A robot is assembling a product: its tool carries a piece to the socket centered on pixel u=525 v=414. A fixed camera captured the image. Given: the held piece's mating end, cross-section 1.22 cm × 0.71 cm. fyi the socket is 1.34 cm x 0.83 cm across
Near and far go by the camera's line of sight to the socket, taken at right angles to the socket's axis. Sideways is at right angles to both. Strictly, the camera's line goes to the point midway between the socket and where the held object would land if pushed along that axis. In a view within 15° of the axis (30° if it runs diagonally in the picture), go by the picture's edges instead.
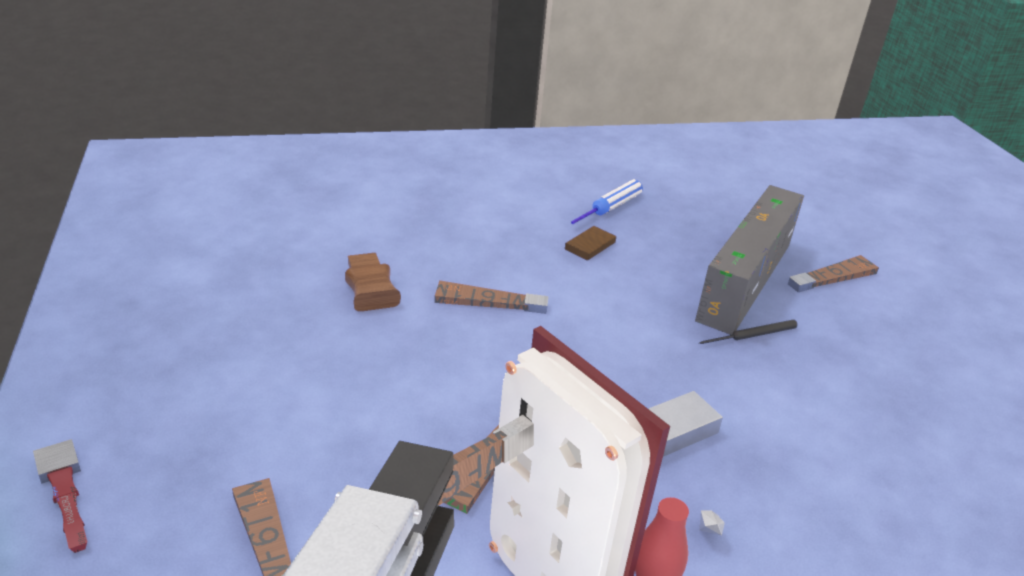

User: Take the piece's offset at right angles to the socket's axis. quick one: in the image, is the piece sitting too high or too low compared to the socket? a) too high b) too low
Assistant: b

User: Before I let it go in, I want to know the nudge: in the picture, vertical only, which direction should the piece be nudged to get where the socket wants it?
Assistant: Up

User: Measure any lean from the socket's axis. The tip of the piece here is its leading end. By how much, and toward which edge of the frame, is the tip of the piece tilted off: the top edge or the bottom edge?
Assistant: 2.4° toward the top edge

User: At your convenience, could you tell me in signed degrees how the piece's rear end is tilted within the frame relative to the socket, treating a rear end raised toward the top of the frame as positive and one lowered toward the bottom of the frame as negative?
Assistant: -2.4°

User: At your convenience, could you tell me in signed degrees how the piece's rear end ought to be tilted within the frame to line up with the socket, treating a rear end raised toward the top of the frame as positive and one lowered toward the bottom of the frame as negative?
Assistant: +2.4°

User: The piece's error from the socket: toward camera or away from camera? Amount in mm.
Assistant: Toward camera, 12 mm.

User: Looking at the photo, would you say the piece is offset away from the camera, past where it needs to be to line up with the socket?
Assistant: No

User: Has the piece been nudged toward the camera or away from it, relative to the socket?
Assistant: Toward it
